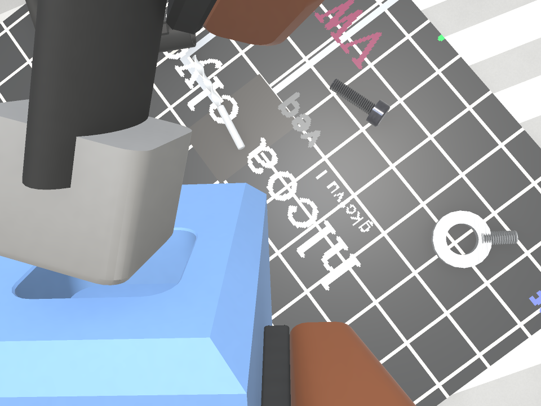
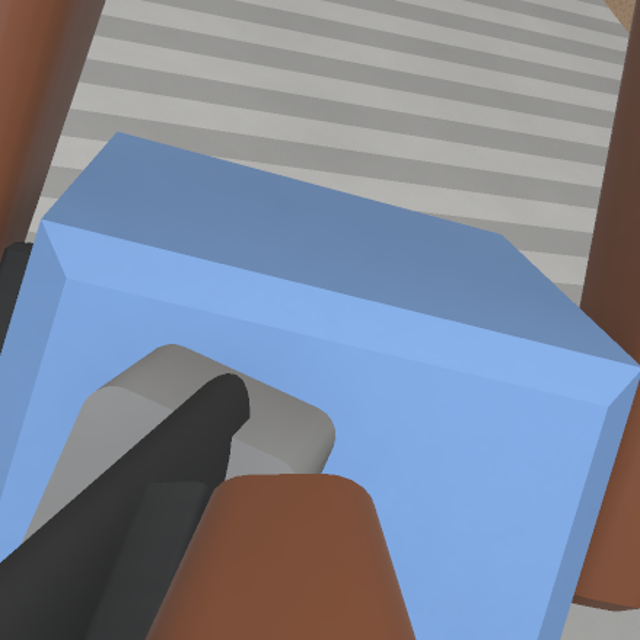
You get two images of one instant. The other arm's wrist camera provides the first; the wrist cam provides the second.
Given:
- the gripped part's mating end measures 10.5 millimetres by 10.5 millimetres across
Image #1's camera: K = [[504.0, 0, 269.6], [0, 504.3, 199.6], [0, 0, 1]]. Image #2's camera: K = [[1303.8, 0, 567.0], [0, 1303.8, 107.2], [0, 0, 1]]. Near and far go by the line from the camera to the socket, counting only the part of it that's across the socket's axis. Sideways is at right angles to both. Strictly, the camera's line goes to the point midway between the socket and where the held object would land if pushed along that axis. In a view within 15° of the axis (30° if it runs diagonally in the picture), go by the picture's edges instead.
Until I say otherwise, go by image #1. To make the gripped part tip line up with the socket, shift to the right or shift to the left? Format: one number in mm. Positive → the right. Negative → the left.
2
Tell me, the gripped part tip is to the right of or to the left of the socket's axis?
Left
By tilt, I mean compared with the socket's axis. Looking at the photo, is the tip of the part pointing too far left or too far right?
It's pointing too far left.
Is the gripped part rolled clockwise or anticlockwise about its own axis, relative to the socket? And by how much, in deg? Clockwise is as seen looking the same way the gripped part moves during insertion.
Clockwise, 7.4°
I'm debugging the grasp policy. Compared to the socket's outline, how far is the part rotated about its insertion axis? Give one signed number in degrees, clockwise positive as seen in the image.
7.4°
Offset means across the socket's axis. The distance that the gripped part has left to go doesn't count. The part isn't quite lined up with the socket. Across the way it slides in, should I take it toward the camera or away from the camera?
away
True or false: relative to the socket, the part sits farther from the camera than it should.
False
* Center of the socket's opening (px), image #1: (114, 258)
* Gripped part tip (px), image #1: (82, 239)
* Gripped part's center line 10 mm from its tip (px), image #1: (100, 99)
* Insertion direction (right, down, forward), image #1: [0.04, 0.94, 0.33]
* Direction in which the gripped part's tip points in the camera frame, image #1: [-0.23, 0.93, 0.29]
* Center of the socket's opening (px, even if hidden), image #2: (184, 515)
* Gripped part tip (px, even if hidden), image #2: (212, 466)
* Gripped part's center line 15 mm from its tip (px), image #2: (102, 588)
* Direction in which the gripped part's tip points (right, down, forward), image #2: [0.02, -0.05, 1.00]
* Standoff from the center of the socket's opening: 4 mm
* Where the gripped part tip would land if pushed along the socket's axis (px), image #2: (214, 443)
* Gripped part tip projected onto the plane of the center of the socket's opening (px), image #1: (90, 284)
